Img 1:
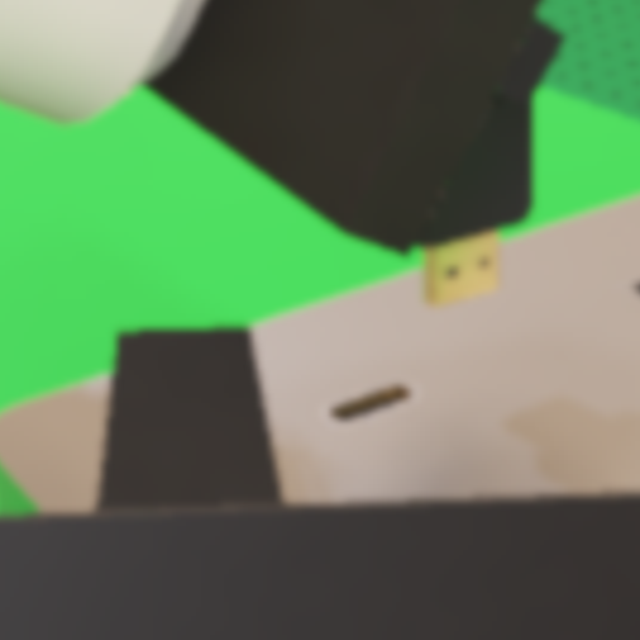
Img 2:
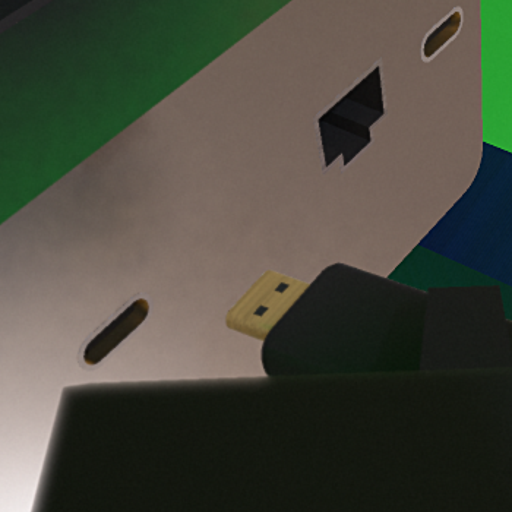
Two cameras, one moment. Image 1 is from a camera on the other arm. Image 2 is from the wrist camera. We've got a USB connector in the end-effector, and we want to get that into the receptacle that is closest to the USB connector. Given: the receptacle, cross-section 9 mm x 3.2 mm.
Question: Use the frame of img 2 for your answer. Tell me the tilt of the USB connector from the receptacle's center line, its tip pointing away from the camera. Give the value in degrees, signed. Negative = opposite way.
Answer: 3
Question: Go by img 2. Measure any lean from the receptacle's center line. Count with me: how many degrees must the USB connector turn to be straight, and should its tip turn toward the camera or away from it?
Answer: 3 degrees, toward the camera.
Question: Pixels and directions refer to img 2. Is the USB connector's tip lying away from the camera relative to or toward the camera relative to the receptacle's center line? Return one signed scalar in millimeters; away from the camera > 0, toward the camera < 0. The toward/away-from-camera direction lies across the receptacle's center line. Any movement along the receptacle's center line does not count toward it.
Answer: 5.0
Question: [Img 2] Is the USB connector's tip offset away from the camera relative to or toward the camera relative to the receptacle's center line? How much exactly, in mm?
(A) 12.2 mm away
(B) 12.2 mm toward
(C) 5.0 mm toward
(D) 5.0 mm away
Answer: D
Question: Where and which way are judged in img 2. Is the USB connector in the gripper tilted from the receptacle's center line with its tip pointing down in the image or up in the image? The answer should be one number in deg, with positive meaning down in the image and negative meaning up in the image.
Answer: 5
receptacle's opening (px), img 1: (371, 403)
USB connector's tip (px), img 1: (461, 295)
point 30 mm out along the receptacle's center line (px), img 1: (363, 116)
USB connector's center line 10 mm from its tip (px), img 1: (461, 198)
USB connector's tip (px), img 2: (248, 298)
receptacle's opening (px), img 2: (116, 331)
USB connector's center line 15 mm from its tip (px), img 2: (368, 342)
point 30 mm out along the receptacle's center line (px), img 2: (356, 458)
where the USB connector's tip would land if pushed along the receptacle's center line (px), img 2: (186, 267)
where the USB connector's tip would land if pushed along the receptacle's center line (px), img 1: (460, 370)
